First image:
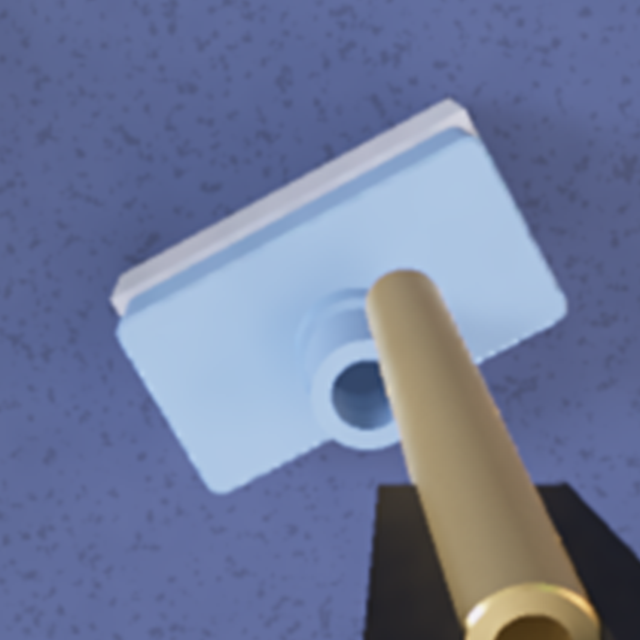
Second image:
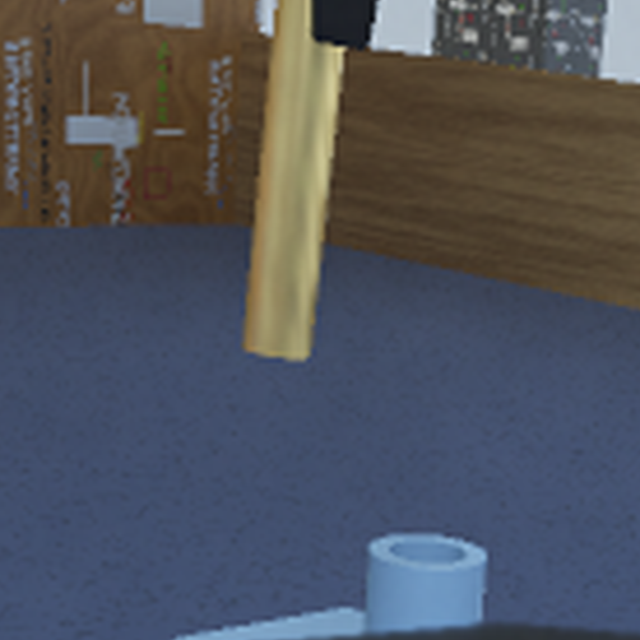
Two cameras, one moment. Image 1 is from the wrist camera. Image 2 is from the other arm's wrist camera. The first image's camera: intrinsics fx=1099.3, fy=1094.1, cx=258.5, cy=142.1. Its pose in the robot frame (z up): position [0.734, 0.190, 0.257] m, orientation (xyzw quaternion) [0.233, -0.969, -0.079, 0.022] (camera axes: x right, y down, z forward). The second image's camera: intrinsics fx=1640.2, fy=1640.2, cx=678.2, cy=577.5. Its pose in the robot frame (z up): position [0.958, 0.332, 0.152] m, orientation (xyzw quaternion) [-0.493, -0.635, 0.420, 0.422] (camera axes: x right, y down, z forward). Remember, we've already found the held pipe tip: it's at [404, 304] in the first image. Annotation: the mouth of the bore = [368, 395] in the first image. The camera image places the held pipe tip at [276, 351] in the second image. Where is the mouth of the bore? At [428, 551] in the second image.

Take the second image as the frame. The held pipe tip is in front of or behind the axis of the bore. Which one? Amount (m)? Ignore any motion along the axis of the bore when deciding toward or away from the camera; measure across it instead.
0.003 m in front

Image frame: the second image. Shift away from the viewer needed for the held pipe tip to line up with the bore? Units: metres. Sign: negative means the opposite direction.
0.003

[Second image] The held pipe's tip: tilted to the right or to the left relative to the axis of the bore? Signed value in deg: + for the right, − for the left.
-3

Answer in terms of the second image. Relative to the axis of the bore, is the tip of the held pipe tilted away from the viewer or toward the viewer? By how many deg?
0°

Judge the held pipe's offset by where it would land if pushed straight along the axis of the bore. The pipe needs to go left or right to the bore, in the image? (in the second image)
Right

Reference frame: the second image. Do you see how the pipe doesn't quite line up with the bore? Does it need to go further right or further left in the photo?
It needs to go further right.
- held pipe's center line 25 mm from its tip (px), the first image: [430, 374]
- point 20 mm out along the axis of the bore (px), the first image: [380, 441]
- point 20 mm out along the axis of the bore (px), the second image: [436, 445]
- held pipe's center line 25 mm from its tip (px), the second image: [291, 204]
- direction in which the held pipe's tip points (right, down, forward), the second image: [-0.17, 0.95, 0.28]
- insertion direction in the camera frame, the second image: [-0.12, 0.95, 0.29]
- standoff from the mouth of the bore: 0.035 m
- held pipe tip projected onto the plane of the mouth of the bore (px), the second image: [266, 545]
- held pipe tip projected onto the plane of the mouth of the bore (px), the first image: [378, 245]

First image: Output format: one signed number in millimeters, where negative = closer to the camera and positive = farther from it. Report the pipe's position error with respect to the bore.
-27

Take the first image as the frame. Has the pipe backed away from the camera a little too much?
No
